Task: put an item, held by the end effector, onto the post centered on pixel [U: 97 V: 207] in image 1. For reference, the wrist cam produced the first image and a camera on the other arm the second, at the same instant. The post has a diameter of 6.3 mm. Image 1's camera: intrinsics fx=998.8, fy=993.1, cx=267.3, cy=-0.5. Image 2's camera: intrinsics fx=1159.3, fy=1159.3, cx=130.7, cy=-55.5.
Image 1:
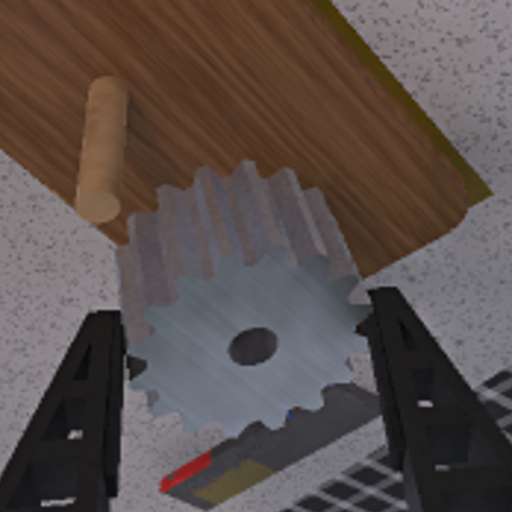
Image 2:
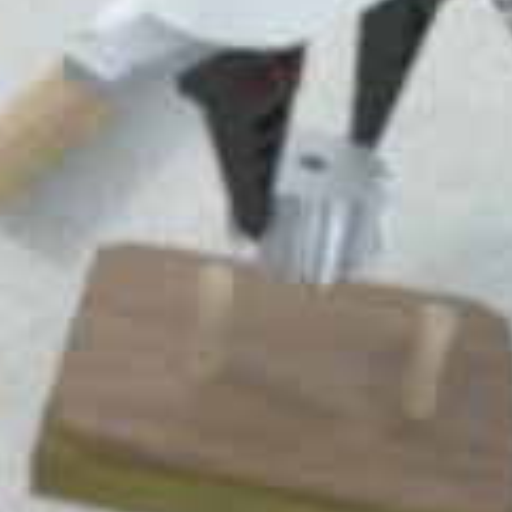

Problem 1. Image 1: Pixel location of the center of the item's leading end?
(227, 253)
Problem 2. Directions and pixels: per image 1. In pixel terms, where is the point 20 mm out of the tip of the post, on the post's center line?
(86, 320)
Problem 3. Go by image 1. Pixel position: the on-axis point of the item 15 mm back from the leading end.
(248, 328)
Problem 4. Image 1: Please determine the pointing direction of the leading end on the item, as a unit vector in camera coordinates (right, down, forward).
[-0.21, -0.44, 0.87]
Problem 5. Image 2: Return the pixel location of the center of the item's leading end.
(301, 238)
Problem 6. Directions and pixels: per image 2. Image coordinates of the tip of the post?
(217, 274)
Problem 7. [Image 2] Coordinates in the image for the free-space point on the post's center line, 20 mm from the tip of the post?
(224, 199)
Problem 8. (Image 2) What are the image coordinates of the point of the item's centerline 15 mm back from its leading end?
(310, 176)
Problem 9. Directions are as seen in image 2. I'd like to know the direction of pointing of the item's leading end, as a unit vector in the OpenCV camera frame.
[-0.08, 0.94, 0.32]
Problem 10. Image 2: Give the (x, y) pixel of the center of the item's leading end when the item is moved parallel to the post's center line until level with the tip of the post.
(299, 251)
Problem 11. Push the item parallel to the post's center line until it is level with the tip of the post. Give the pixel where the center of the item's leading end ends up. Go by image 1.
(226, 234)
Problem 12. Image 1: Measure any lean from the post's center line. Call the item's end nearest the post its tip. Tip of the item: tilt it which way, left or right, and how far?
8° to the right
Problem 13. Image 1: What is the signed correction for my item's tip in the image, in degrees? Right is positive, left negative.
8°
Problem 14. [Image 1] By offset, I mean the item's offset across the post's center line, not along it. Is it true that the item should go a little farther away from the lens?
No
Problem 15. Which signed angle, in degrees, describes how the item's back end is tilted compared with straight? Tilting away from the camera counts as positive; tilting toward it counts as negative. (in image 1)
-6°
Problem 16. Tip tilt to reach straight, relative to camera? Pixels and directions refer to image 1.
6° toward the camera.
